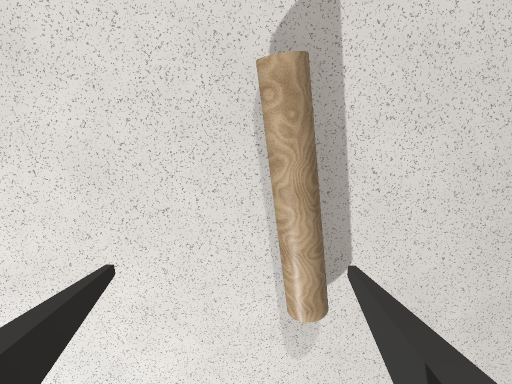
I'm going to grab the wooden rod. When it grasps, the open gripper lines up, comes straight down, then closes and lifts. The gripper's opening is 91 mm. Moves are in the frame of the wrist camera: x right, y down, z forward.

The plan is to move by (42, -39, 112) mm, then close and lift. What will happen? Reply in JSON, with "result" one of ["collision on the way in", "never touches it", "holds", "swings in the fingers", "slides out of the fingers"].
{"result": "holds"}

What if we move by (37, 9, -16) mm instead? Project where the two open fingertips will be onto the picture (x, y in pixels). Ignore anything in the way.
(201, 310) and (474, 312)

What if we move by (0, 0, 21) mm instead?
(137, 256) and (332, 257)

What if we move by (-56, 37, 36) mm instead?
(41, 321) and (217, 322)

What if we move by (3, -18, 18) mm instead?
(140, 217) and (341, 218)

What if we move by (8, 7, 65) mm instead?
(180, 251) and (326, 252)

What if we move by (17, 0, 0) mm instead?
(158, 268) and (391, 270)

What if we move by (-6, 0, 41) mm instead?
(140, 248) and (310, 249)

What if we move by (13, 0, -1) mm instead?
(148, 269) and (382, 270)
